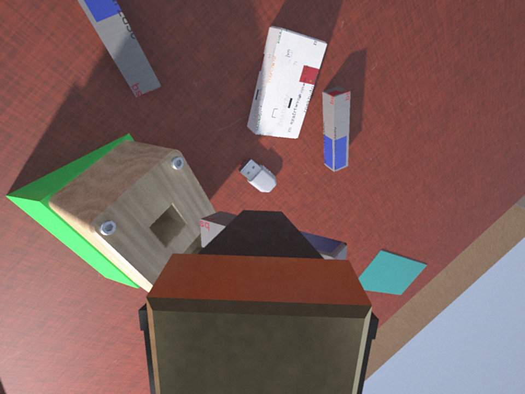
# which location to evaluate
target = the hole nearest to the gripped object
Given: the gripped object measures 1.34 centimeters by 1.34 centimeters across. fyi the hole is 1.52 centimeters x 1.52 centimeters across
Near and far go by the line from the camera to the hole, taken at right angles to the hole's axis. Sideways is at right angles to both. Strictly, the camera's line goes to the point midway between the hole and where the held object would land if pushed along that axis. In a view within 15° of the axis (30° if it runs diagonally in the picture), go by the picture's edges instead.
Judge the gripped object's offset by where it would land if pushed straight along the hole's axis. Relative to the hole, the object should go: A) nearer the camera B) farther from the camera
A
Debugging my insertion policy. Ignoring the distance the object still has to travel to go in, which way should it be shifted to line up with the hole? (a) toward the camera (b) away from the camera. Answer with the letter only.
a
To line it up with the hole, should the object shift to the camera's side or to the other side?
the camera's side
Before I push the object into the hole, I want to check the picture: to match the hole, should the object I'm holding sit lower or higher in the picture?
lower
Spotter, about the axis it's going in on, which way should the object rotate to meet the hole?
Counterclockwise
